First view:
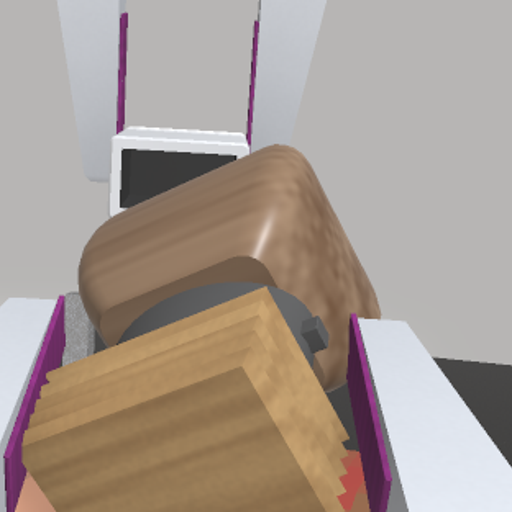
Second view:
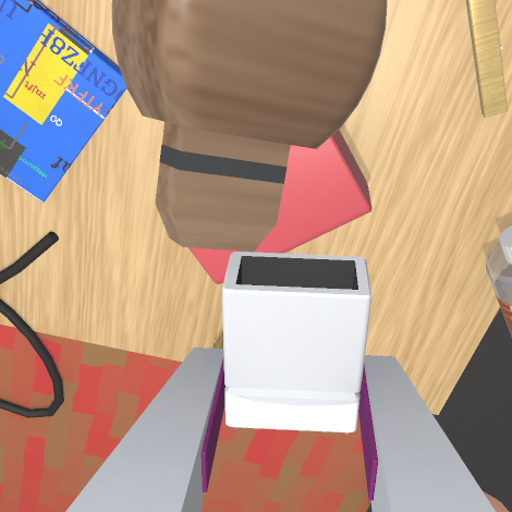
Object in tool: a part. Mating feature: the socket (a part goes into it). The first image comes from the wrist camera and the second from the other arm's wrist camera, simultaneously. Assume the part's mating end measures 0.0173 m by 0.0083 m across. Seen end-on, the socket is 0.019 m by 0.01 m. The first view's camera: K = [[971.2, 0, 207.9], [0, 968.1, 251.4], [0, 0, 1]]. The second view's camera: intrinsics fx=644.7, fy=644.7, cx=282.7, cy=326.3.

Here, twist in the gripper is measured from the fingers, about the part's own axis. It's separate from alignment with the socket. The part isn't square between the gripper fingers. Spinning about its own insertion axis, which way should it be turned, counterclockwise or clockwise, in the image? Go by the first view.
clockwise
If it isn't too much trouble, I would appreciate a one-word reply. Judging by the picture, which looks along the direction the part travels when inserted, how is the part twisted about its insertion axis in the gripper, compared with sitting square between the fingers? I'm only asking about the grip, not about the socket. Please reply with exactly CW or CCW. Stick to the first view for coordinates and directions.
CCW
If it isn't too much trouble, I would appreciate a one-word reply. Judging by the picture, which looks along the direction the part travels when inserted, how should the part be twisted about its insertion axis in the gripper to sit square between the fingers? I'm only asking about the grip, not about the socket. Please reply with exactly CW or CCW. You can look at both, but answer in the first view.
CW
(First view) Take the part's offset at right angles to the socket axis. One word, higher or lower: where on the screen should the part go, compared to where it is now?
higher
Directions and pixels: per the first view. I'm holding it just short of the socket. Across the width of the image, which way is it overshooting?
To the right.
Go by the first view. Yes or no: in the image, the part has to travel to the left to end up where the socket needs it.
Yes
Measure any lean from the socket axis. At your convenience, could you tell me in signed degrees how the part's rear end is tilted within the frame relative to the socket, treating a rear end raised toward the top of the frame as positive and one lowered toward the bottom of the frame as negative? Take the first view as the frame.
-15°
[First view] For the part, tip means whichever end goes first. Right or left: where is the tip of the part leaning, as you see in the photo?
right
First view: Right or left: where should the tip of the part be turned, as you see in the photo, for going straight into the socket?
left
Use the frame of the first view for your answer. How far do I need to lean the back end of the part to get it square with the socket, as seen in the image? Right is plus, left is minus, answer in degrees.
9°
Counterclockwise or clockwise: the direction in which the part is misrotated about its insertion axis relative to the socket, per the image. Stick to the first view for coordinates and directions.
counterclockwise
